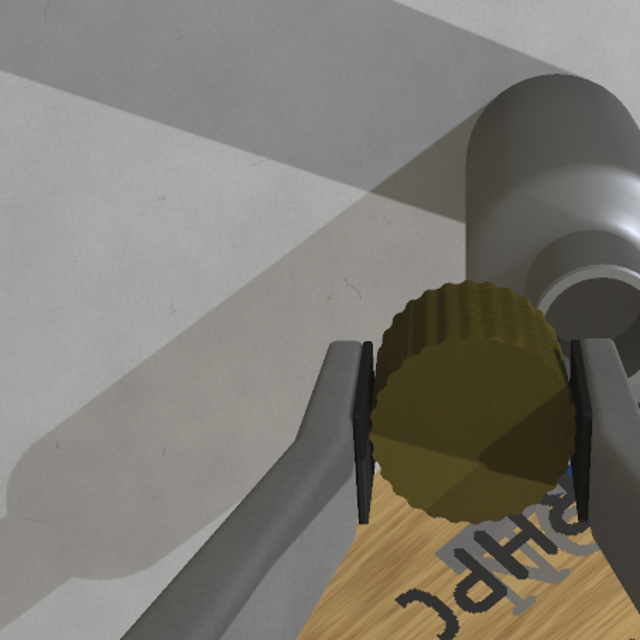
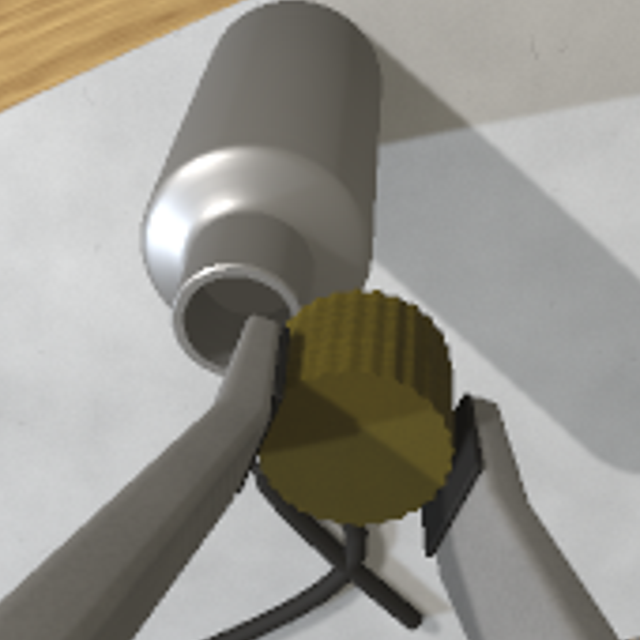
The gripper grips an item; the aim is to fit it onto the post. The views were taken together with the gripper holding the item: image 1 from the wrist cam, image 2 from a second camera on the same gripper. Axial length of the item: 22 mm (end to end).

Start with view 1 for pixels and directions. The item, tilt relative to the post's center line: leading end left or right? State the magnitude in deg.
1.4° left
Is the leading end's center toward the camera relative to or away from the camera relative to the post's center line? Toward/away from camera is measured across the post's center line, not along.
away
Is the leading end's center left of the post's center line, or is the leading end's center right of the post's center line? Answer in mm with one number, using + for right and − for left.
-20
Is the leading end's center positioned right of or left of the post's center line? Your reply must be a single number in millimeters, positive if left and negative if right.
20
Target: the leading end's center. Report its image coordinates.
[469, 368]
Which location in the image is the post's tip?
[599, 332]
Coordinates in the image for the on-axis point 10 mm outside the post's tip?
[606, 358]
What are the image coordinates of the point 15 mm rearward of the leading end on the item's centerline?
[472, 411]
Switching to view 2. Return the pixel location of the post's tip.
[238, 324]
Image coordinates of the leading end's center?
[362, 366]
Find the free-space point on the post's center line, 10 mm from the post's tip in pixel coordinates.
[230, 360]
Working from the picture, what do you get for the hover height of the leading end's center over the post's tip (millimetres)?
5
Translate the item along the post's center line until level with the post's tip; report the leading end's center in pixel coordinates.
[363, 349]
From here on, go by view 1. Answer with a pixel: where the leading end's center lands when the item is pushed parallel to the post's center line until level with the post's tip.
[469, 356]
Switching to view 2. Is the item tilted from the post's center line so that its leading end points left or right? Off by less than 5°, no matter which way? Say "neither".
neither
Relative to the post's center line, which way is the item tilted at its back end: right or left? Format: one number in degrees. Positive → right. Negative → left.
-1.4
